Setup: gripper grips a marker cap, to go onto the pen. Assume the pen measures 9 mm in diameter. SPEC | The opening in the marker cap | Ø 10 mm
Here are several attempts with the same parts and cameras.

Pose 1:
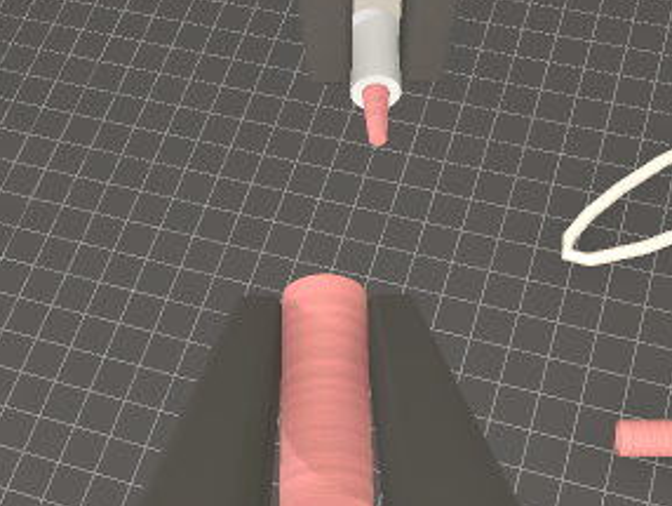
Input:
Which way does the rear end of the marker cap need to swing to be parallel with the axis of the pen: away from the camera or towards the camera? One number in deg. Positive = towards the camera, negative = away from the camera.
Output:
0
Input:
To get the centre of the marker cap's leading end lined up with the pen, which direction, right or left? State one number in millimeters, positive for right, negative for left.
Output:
8.8
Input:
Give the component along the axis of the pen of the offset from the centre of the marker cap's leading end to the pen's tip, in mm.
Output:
26.3 mm

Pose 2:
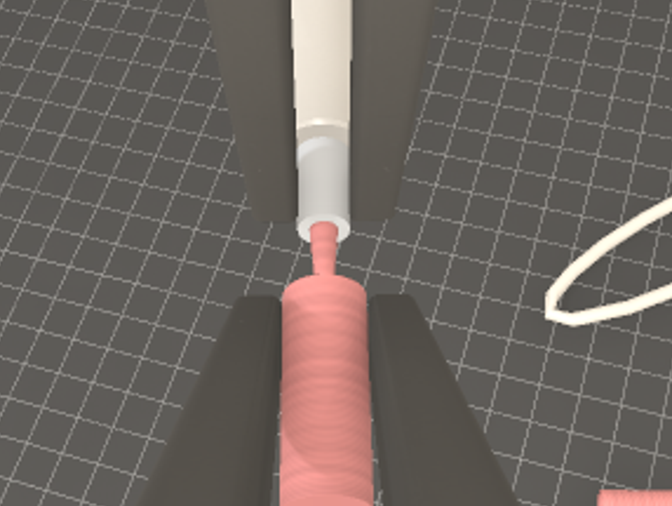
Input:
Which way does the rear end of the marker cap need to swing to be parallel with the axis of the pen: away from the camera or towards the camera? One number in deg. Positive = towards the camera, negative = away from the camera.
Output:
0
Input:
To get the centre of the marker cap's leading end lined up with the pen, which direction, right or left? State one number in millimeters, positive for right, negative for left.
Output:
0.0
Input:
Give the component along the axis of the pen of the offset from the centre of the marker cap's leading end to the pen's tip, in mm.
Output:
2.2 mm

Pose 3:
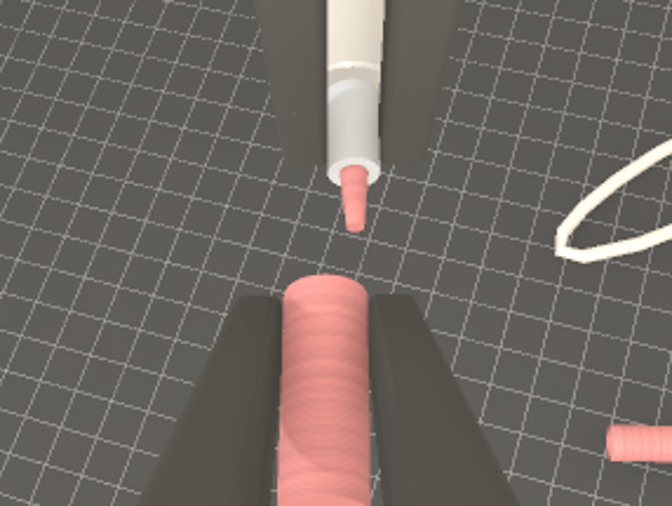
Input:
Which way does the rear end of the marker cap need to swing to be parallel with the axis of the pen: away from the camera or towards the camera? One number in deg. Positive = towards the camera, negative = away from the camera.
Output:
-3
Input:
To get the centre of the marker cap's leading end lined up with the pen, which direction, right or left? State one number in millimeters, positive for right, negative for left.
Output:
4.7
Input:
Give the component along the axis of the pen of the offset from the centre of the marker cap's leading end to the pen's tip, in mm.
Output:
10.2 mm

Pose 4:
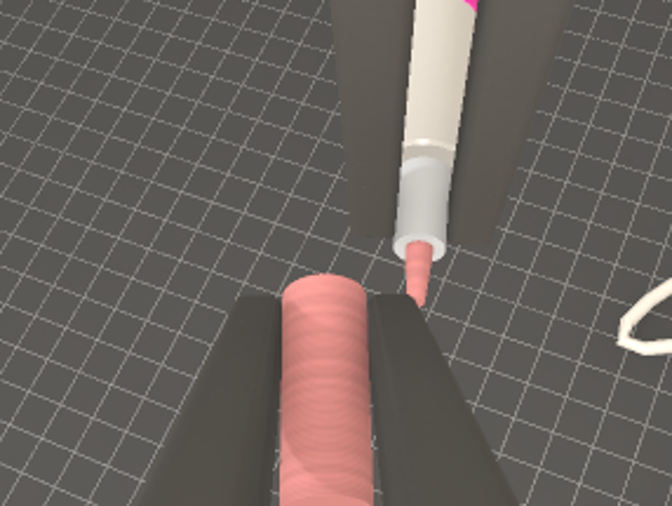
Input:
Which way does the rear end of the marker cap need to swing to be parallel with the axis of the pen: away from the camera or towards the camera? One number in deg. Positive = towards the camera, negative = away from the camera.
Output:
0
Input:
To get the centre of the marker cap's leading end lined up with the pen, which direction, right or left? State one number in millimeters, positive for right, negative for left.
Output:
13.7
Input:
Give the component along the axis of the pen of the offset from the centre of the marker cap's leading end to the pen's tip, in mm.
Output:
2.3 mm
